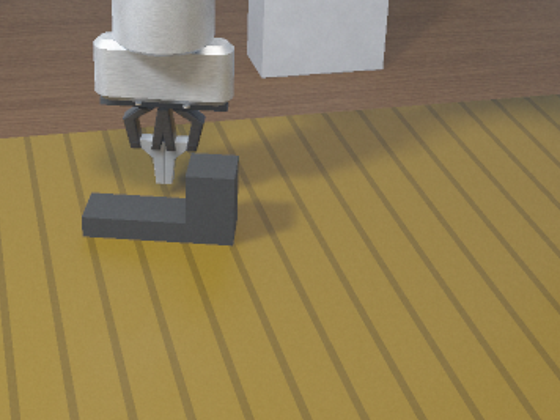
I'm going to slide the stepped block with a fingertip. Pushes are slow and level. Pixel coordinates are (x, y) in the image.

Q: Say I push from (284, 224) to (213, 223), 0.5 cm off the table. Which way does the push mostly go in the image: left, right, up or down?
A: left

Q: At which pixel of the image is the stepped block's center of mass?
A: (182, 206)

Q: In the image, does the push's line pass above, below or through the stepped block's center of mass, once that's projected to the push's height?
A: Through it

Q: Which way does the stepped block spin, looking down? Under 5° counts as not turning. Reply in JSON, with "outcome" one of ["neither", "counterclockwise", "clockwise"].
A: {"outcome": "neither"}
